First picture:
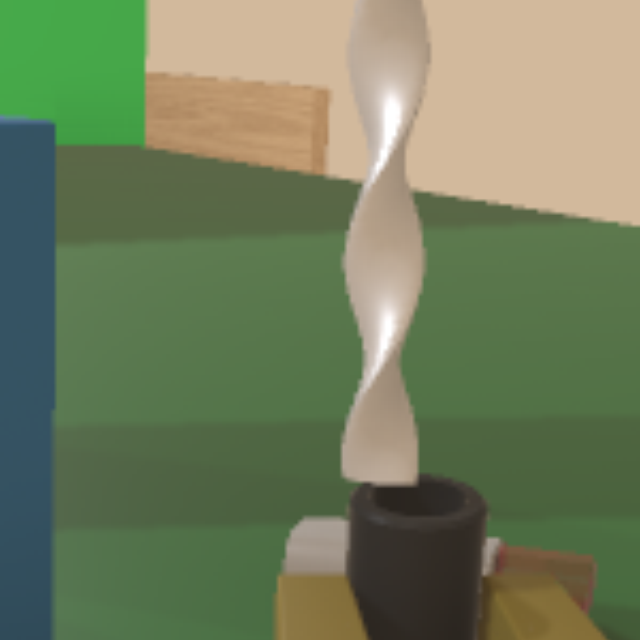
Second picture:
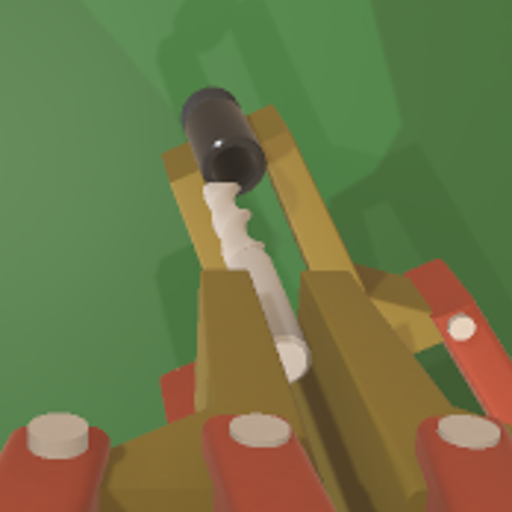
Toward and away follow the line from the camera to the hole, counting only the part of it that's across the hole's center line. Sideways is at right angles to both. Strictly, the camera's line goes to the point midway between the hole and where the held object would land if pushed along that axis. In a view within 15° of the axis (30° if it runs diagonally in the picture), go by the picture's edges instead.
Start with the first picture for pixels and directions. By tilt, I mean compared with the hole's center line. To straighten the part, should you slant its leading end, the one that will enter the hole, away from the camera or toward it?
away
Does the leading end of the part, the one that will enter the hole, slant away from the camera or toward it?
toward
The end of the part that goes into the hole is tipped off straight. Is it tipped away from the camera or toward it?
toward
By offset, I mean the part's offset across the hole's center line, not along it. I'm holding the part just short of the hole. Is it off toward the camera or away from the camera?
It's off toward the camera.
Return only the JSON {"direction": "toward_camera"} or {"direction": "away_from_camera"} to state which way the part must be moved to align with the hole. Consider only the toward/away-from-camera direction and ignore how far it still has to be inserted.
{"direction": "away_from_camera"}
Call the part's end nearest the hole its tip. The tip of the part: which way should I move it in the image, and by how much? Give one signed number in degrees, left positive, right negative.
2°
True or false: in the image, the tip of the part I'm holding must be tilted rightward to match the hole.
False
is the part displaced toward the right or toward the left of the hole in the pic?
toward the left
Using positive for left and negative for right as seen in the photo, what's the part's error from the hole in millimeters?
+3 mm
